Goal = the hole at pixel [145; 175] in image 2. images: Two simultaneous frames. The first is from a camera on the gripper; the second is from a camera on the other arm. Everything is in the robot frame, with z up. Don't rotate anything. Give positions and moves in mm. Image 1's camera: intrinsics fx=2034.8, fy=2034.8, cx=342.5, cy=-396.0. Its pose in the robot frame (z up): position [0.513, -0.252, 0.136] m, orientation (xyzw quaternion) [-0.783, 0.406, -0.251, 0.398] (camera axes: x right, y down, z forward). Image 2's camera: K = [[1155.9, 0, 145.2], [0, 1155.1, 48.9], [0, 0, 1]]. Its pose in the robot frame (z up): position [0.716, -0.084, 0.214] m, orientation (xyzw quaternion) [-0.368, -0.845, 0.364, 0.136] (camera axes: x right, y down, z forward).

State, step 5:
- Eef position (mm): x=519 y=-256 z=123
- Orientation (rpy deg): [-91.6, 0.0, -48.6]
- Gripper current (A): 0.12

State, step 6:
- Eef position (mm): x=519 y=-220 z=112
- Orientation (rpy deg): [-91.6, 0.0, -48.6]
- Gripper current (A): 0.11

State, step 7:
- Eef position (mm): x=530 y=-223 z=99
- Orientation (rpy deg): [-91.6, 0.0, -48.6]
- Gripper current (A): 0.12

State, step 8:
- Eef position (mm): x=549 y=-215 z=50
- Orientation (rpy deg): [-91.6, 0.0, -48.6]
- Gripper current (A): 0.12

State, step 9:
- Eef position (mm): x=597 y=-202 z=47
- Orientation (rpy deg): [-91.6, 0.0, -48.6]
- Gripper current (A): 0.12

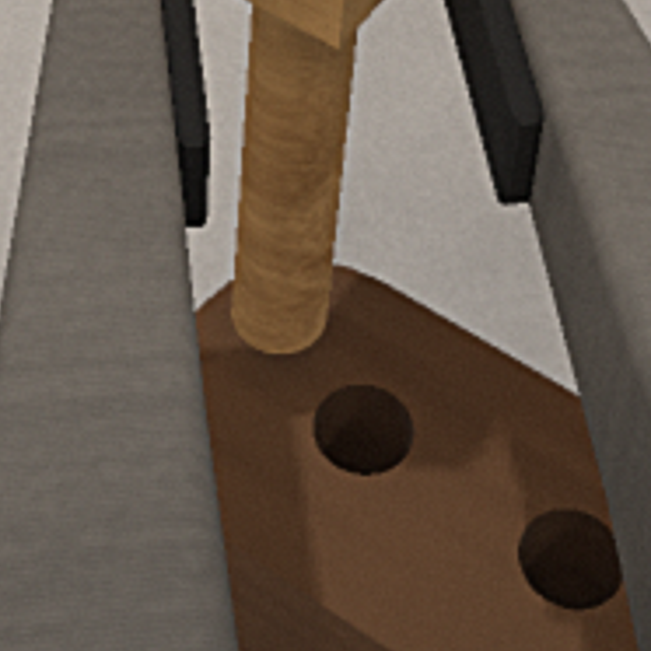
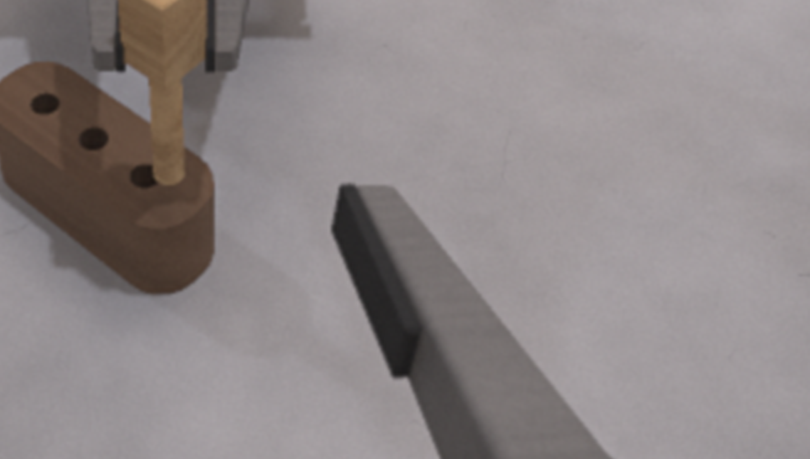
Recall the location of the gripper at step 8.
x=549 y=-215 z=50
